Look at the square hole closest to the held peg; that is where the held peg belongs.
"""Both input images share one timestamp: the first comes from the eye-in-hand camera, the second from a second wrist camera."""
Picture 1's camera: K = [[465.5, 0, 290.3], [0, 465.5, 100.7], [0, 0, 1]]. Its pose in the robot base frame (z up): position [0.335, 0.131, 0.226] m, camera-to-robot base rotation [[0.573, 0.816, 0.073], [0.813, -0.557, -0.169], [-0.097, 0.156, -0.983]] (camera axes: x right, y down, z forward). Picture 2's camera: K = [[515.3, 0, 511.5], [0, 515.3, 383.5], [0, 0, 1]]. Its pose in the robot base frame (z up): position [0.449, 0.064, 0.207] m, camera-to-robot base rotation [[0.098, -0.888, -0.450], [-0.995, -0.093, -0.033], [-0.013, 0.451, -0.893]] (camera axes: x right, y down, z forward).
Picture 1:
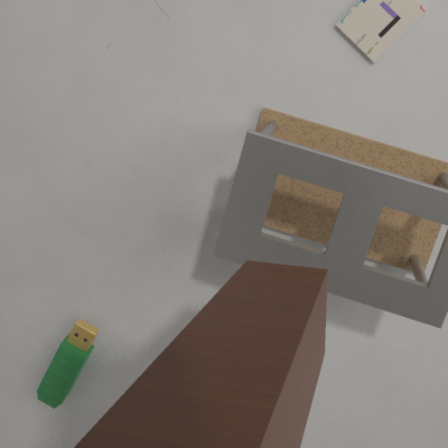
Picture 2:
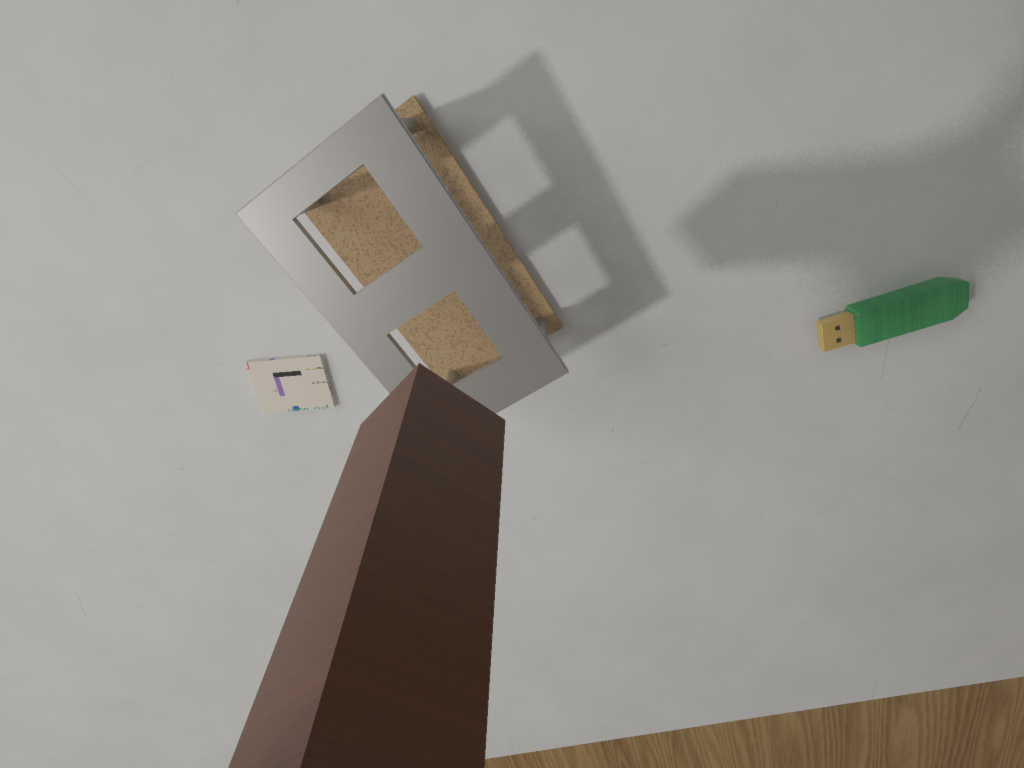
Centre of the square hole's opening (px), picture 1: (301, 215)
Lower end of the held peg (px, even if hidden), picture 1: (286, 304)
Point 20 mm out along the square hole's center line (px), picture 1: (297, 238)
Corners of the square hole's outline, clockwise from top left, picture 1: (278, 173), (344, 194), (324, 255), (260, 235)
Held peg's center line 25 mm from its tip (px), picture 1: (261, 351)
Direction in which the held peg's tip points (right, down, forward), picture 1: [0.21, 0.01, 0.98]
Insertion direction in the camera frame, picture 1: [0.10, -0.16, 0.98]
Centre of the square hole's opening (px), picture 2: (445, 346)
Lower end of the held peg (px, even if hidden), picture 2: (433, 418)
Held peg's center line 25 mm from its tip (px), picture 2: (412, 510)
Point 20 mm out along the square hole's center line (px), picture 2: (435, 374)
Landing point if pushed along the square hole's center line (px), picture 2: (457, 335)
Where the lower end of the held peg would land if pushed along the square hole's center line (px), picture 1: (300, 228)
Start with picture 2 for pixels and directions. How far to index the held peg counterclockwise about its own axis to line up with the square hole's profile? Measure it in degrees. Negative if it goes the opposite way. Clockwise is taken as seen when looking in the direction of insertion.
-15
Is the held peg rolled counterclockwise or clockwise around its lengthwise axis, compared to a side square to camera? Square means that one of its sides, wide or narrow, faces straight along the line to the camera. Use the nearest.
Clockwise
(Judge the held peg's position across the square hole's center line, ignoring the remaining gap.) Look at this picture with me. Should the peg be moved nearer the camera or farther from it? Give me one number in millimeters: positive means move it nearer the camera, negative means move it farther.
-4.7 mm
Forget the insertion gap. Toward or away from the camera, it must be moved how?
Away from the camera
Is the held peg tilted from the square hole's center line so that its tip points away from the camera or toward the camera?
Toward
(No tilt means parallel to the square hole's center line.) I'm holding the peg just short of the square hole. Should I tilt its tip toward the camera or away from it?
Away from the camera.
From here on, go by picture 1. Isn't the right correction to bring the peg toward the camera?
Yes
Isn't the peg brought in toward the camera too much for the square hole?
No
